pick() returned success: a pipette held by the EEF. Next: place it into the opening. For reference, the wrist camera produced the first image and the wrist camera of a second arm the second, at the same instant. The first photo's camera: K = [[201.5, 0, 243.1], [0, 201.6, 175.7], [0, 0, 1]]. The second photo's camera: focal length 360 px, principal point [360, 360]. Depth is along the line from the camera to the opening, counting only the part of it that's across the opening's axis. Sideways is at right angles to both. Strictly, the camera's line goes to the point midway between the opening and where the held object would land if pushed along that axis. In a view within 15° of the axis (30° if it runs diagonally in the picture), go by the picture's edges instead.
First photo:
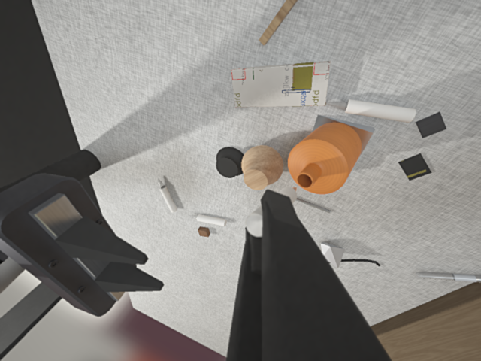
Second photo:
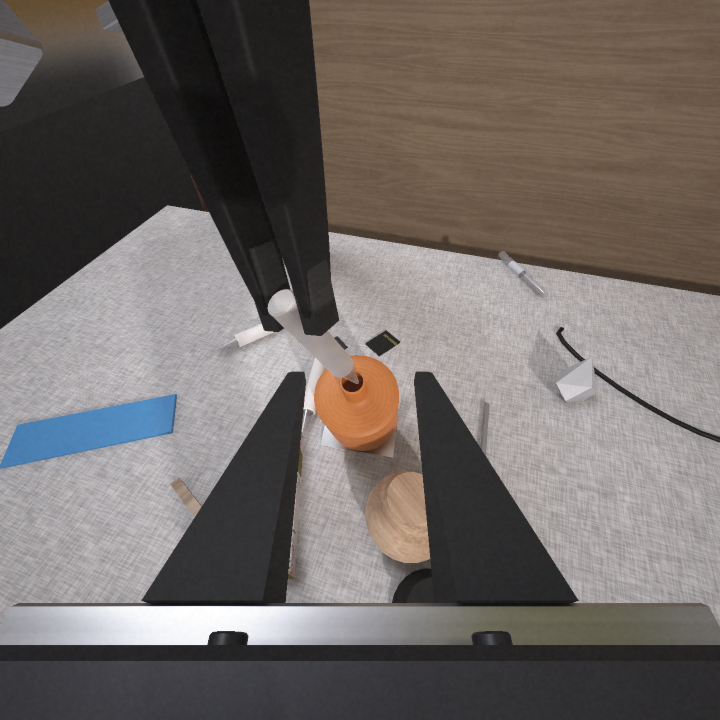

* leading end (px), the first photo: [295, 188]
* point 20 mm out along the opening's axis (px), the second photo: [349, 371]
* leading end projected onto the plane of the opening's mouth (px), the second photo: [358, 387]
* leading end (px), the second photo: [357, 382]
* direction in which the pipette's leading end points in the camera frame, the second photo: [0.38, 0.45, 0.81]
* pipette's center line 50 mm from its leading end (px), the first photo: [278, 204]
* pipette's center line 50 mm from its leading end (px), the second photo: [322, 345]
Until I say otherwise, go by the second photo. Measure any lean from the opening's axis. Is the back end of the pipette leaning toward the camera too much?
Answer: No
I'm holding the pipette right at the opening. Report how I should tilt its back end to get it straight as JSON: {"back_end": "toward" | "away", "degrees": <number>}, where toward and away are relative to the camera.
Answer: {"back_end": "toward", "degrees": 11}
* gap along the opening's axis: 10.3 mm
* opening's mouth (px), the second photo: [352, 381]
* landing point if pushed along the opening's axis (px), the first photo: [299, 183]
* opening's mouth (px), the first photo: [304, 180]
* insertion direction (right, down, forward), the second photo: [0.08, 0.38, 0.92]
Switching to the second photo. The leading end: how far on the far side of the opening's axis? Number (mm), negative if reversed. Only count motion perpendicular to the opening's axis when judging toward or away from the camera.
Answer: -5.3
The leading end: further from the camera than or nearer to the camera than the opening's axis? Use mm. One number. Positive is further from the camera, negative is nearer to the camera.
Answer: -5.3
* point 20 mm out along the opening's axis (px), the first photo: [296, 190]
